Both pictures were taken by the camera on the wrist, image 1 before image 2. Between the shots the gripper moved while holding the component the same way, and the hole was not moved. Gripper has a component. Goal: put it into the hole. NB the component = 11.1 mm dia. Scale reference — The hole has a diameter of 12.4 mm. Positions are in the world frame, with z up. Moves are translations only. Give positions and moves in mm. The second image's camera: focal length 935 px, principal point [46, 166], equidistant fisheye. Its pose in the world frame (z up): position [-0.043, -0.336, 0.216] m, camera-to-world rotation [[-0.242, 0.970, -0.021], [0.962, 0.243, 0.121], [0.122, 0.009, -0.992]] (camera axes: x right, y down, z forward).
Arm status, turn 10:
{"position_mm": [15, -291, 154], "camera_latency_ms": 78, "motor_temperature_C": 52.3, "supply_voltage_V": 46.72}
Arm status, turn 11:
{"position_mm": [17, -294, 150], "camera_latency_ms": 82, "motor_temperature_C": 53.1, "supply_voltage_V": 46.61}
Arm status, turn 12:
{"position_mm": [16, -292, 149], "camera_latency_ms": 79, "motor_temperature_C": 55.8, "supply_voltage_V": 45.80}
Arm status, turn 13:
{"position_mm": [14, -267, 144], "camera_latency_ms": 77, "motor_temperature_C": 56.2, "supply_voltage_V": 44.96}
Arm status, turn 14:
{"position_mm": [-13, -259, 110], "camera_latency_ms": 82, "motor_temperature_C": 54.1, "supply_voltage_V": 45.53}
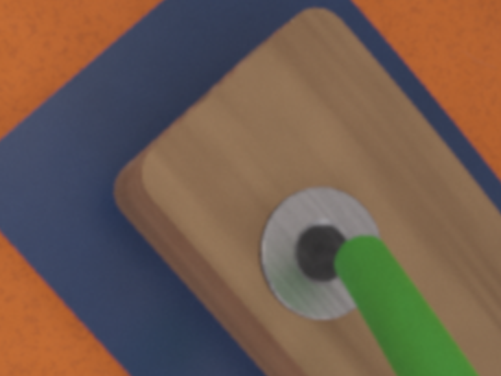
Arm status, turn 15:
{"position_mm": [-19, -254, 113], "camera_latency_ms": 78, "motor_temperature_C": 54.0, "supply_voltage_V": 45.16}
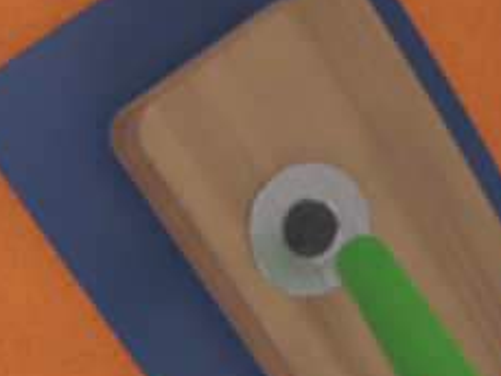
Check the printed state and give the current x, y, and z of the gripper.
[-19, -254, 113]

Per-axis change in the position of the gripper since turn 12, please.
[-35, 38, -36]
